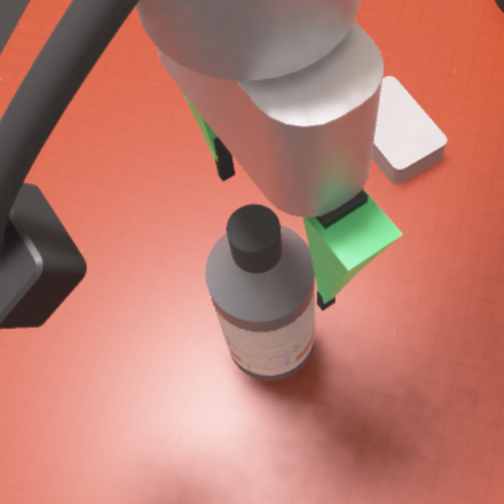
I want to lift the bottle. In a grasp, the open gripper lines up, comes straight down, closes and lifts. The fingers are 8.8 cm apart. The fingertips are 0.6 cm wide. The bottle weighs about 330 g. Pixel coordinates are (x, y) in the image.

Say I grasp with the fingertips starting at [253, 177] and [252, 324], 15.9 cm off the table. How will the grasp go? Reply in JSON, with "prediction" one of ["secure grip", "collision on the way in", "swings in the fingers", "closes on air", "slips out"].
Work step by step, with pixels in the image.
Way in: clear.
The fingers overlap it by 2.1 cm from their tips.
Width at the pads: 2.7 cm
Once gripped, the pads press on it head-on.
Weight: about 330 g
Center of mass: [265, 302], 0.1 cm horizontally from the middle of where it's gripped
The pads can hold that.
Answer: {"prediction": "secure grip"}
